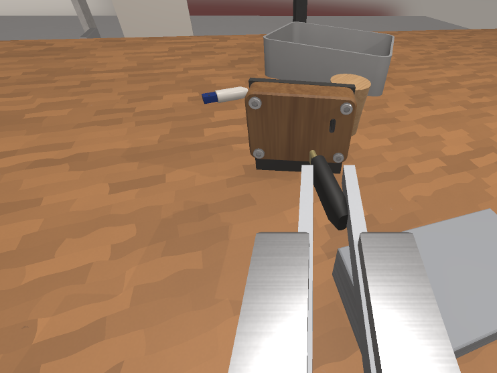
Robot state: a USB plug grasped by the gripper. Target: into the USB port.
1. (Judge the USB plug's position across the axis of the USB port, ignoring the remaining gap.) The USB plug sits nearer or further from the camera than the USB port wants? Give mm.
Nearer, 1.5 mm.

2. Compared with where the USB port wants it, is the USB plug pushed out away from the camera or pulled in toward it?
Pulled in

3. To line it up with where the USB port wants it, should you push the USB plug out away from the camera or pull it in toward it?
Push out

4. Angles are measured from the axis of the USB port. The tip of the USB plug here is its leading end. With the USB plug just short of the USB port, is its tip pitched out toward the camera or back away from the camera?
Out toward the camera

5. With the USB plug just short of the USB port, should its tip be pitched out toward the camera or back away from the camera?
Back away from the camera

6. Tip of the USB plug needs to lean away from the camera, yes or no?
Yes

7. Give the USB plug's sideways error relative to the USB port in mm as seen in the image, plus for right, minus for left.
-10.7 mm

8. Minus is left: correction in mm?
10.7 mm

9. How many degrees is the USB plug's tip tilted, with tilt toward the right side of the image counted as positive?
-18°
